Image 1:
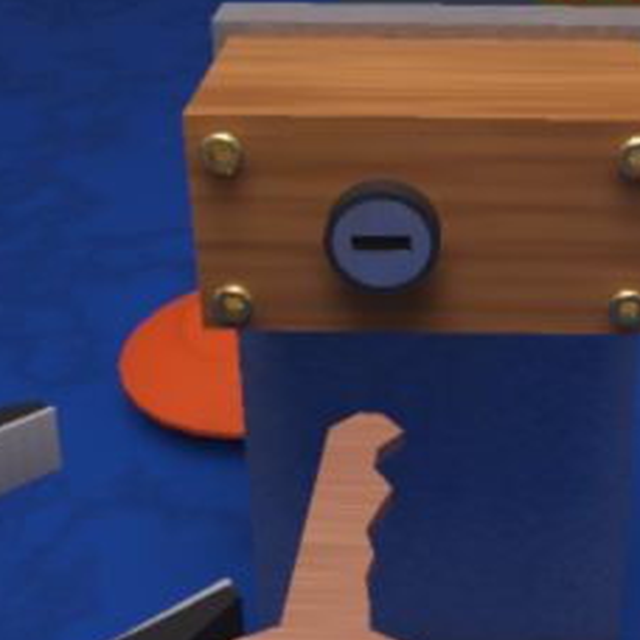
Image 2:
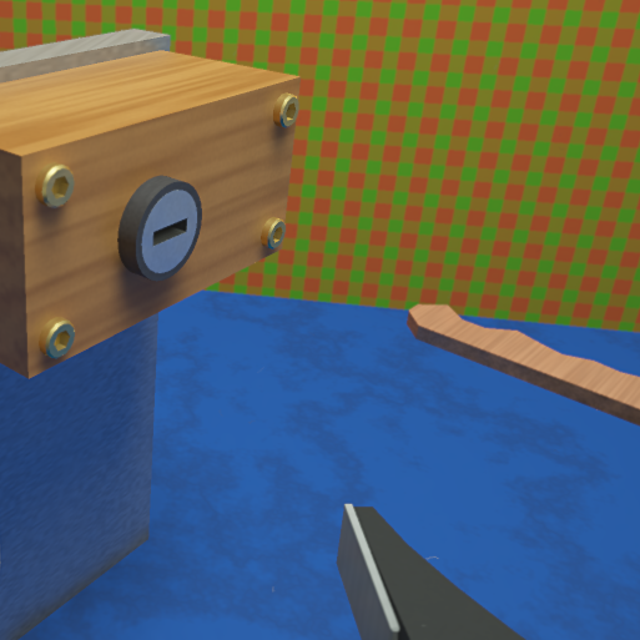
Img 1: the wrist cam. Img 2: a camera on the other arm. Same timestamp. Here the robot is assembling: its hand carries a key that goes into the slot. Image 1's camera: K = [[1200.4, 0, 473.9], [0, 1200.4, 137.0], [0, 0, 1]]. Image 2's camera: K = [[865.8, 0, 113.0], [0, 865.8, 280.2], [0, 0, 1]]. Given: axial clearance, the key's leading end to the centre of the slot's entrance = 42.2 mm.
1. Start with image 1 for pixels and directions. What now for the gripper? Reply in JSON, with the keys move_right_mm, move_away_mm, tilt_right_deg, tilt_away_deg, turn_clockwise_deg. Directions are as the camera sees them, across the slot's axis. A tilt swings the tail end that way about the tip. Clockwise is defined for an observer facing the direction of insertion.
{"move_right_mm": -1.9, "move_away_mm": -0.2, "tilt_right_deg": 2, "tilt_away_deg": 0, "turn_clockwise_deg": 0}
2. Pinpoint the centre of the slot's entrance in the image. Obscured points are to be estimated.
[381, 243]
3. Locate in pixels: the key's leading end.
[370, 421]
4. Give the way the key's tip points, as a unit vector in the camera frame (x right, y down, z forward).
[0.04, -0.39, 0.92]
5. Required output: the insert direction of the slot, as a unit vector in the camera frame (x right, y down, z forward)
[0.00, -0.39, 0.92]
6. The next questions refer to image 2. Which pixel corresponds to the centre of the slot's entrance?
[170, 231]
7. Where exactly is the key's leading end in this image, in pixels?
[412, 314]
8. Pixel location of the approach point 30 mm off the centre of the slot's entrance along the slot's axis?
[328, 288]
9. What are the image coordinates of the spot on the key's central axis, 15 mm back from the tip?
[520, 354]
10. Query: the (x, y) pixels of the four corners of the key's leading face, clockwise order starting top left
[408, 310], [417, 304], [415, 318], [406, 324]
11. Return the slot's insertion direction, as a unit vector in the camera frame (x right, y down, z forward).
[-0.73, -0.31, 0.61]
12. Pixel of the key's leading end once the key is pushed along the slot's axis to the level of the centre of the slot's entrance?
[177, 231]
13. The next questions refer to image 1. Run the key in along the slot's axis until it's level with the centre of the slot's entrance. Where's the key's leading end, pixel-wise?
[394, 246]
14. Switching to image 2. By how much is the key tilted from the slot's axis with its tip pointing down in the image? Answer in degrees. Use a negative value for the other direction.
-1
